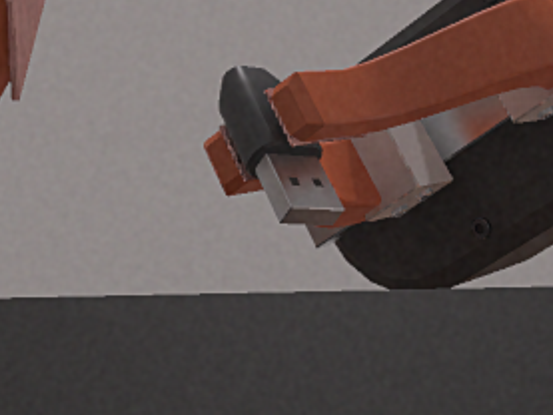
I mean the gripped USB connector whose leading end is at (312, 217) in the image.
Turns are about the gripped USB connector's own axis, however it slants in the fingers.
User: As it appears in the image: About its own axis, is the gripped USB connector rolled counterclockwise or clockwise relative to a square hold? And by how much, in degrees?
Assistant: counterclockwise, 11 degrees

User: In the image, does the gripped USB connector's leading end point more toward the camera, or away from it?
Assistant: toward
